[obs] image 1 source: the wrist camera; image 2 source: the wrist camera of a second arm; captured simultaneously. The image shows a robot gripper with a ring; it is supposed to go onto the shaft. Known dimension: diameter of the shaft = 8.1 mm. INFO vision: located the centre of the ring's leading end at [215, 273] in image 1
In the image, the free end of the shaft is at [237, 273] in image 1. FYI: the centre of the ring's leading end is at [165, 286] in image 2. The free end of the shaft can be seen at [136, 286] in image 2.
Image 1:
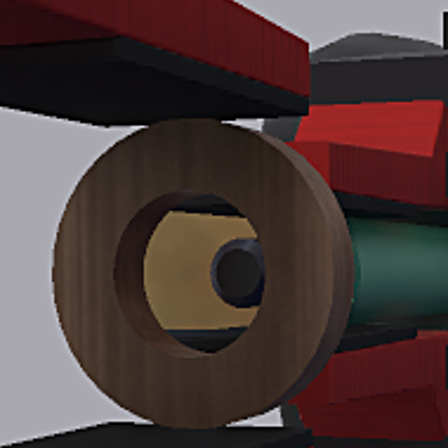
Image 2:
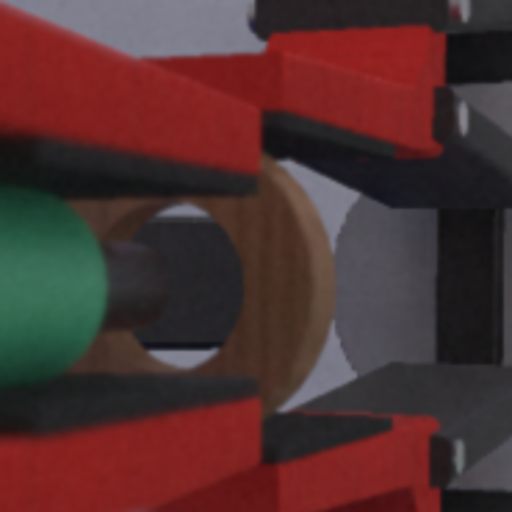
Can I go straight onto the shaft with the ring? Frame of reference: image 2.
Yes. It's lined up and straight, so slide it straight on.
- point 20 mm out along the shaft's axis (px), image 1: [159, 274]
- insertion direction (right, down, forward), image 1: [0.32, -0.02, 0.95]
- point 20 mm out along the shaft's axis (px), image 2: [218, 286]
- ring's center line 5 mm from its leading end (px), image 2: [185, 286]
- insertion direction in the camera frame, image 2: [-0.34, 0.00, -0.94]
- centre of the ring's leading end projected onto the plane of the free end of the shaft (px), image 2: [117, 286]
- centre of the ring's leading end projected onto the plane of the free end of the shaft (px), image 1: [253, 273]
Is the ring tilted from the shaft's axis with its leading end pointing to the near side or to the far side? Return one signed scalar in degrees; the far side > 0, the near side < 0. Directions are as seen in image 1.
0
